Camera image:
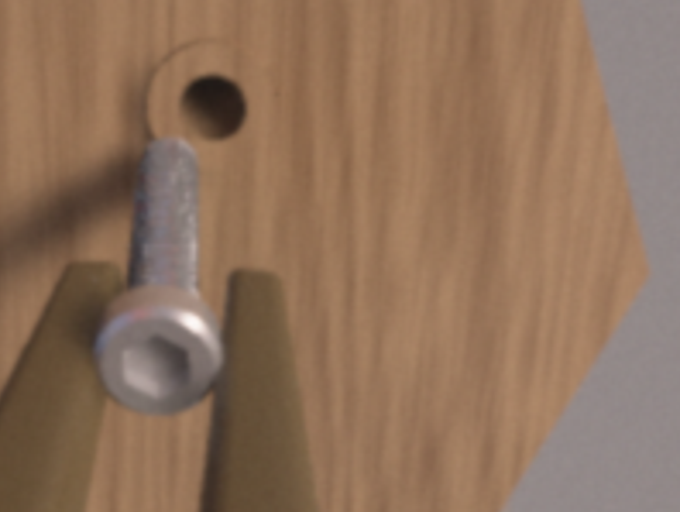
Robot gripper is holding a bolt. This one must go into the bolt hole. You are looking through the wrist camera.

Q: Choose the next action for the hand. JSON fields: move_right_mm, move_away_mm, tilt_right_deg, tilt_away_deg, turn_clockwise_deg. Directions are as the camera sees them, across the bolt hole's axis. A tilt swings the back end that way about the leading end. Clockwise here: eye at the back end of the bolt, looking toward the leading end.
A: {"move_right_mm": 3.3, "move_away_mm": -4.7, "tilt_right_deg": -1, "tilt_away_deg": -3, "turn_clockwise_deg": 0}
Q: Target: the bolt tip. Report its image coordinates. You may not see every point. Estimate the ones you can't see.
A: [168, 164]
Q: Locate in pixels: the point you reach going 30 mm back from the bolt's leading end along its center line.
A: [158, 339]
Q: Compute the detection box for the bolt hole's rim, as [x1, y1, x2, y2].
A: [178, 74, 247, 141]
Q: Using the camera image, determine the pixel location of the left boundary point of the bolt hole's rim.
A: [178, 105]
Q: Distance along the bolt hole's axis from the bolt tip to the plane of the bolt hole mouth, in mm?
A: 1.2 mm
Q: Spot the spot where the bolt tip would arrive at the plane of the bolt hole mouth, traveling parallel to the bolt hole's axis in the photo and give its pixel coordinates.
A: [169, 159]
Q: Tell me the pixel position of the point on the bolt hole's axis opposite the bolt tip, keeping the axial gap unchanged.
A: [212, 112]
